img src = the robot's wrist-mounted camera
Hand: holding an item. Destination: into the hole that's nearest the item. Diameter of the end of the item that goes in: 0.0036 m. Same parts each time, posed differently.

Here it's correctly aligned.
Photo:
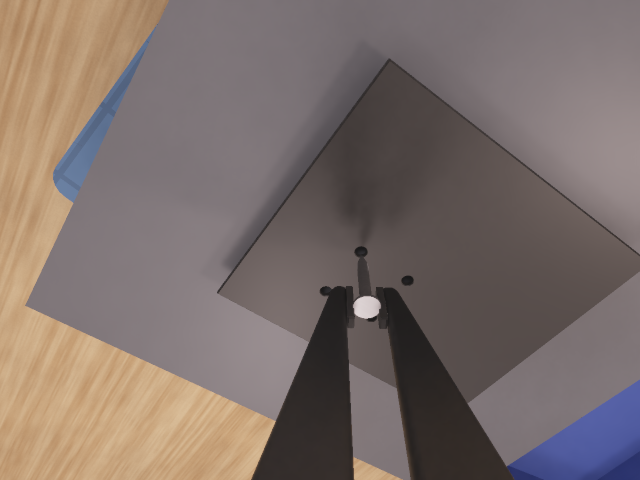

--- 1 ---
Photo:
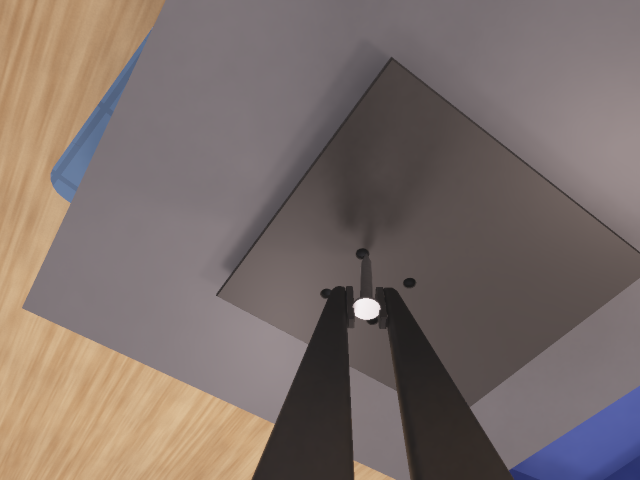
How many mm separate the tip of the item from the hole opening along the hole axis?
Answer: 0 mm

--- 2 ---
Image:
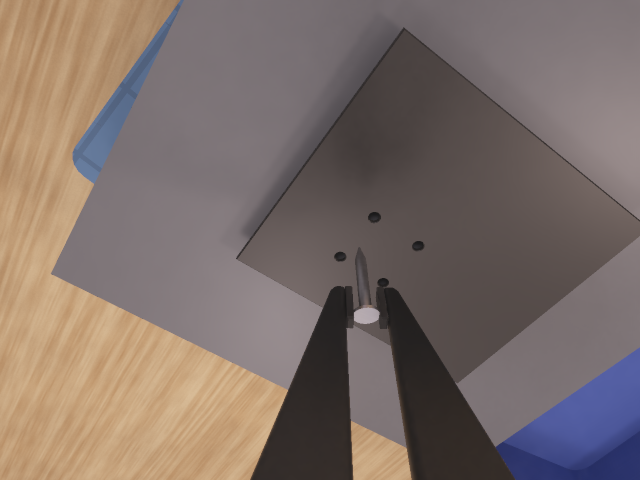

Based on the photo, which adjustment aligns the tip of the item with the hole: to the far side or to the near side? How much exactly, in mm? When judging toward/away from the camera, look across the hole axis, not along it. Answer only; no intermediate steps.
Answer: 1 mm to the near side

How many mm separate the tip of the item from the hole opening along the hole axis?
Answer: 17 mm

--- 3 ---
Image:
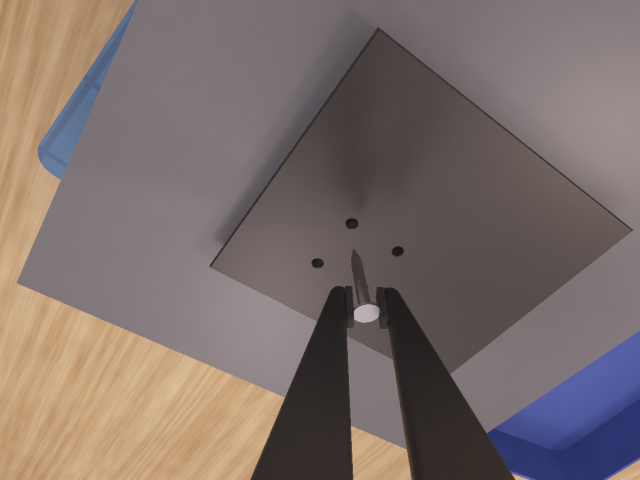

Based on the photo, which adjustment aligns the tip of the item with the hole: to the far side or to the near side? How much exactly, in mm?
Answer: 4 mm to the near side

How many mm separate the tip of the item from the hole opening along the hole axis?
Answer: 10 mm

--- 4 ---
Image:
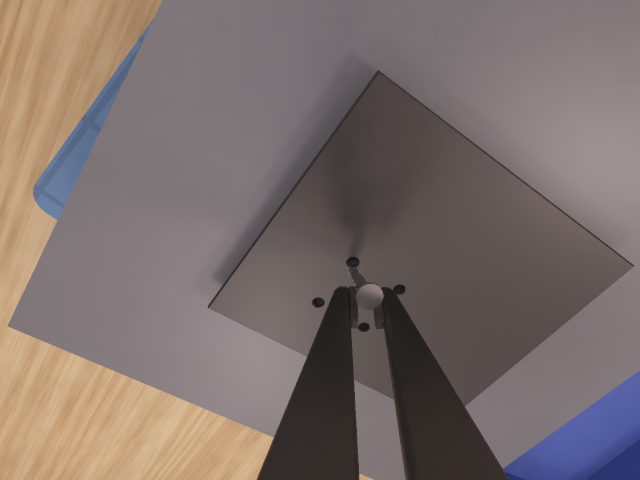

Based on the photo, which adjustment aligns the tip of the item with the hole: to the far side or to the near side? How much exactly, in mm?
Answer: 1 mm to the near side

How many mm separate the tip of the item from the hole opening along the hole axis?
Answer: 1 mm

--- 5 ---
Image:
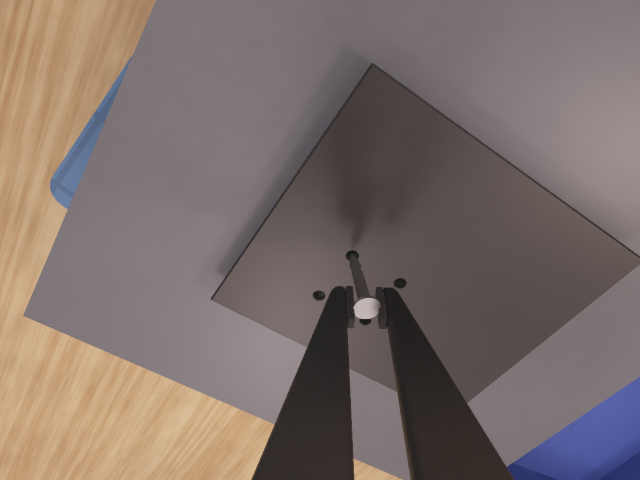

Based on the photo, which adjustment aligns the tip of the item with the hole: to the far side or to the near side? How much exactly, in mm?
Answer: 2 mm to the far side

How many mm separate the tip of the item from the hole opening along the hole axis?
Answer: 2 mm

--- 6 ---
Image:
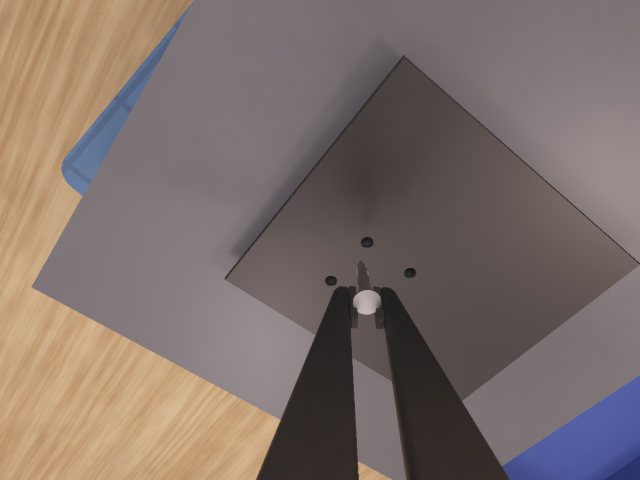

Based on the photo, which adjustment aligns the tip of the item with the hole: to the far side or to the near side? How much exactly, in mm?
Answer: 2 mm to the near side

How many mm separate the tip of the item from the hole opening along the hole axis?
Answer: 9 mm
